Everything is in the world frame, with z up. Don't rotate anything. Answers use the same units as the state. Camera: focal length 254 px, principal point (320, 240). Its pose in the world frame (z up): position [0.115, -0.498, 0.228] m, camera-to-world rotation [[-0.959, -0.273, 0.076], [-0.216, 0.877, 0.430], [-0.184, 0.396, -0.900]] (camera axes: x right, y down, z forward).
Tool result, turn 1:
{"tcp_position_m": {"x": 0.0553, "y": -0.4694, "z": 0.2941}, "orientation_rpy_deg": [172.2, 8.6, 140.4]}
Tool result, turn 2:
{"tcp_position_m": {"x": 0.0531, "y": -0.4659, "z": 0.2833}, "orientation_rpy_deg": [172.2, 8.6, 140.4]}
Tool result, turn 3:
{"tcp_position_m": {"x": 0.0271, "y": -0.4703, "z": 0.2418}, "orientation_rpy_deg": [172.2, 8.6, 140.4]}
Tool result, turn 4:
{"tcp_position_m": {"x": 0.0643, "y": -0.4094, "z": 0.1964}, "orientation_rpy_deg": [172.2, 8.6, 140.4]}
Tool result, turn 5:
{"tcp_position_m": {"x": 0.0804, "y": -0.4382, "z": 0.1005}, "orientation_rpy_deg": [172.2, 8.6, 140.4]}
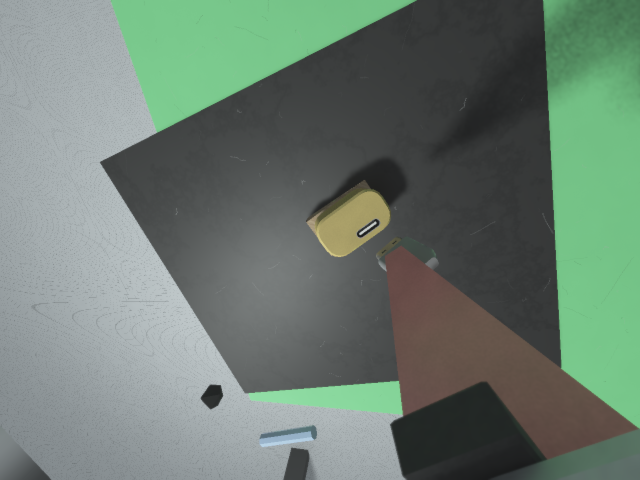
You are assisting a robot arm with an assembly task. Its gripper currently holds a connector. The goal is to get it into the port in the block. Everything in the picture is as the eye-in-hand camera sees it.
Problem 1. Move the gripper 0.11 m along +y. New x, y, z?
{"x": 0.0804, "y": -0.3282, "z": 0.1005}
